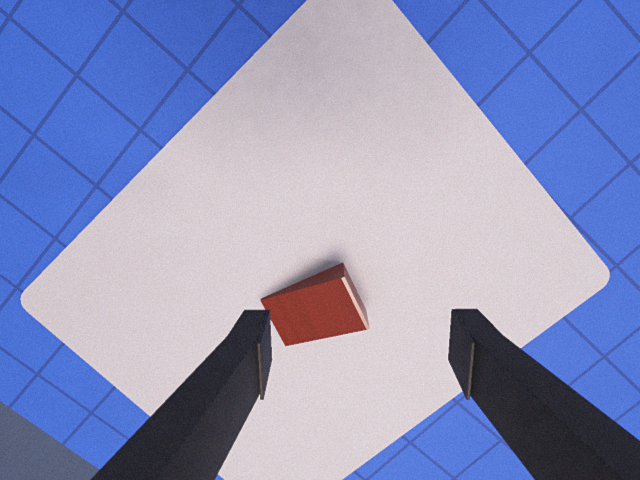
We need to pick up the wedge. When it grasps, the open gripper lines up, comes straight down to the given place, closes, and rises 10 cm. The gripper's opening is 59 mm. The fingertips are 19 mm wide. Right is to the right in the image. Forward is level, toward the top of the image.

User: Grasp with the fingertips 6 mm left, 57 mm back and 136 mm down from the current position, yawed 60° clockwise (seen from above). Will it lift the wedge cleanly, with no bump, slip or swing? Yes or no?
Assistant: Yes
